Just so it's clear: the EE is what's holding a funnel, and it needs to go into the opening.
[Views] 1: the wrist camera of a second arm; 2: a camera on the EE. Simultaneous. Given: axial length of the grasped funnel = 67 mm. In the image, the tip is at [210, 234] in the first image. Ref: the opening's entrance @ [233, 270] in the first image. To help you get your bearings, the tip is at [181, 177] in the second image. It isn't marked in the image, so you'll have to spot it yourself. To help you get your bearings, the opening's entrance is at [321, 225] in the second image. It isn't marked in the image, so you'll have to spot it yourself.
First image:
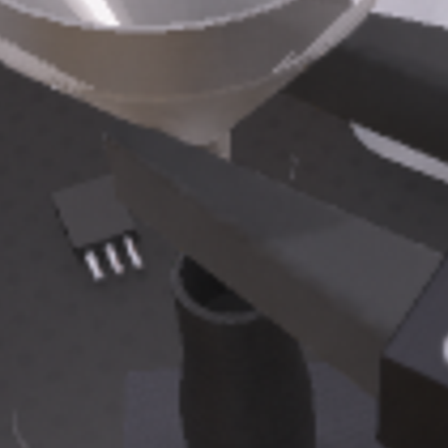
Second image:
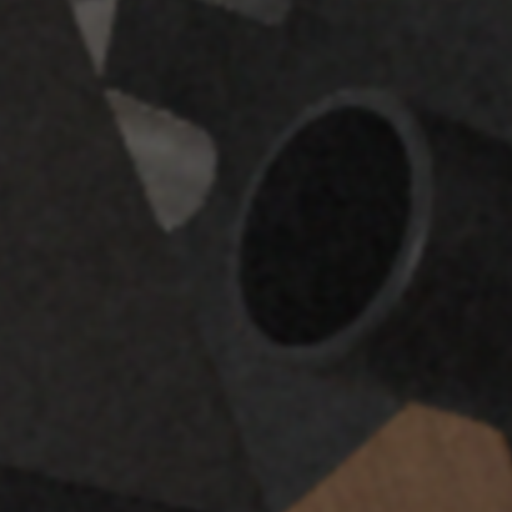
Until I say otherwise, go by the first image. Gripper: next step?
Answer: It's lined up and straight, so guide it straight in.
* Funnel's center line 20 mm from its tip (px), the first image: [198, 147]
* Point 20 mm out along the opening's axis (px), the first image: [224, 190]
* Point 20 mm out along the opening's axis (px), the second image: [90, 141]
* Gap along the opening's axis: 10.5 mm
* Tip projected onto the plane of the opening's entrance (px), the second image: [295, 218]
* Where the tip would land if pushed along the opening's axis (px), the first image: [215, 274]

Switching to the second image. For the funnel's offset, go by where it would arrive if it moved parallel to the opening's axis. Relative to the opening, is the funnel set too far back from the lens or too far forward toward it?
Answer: Too far back from the lens, 3.0 mm.

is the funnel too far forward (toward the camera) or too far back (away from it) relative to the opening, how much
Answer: too far back, 3.0 mm
